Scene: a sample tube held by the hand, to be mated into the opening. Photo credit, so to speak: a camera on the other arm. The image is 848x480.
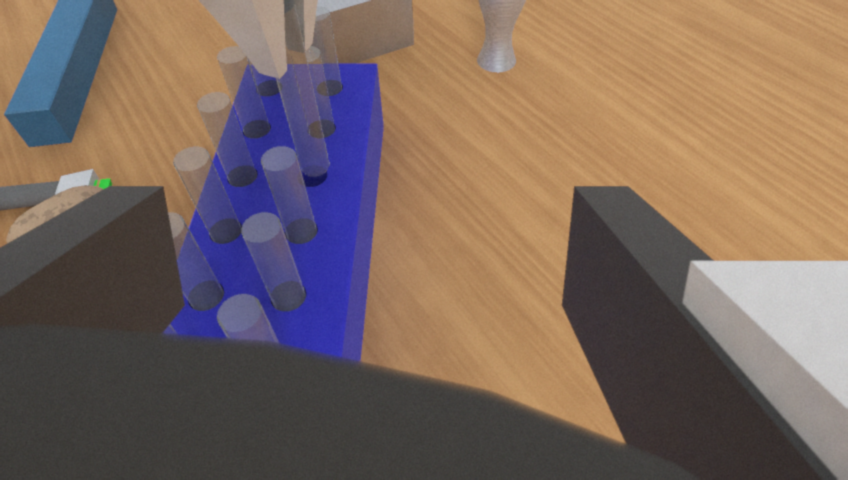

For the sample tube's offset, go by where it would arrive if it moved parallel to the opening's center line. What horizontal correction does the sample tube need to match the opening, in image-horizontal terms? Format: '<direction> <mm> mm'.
left 1.8 mm
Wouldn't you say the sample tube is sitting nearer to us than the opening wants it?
Yes
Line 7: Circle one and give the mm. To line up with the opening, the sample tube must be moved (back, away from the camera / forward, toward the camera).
Back, away from the camera, 1.6 mm
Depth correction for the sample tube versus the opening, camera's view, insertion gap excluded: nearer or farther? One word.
farther
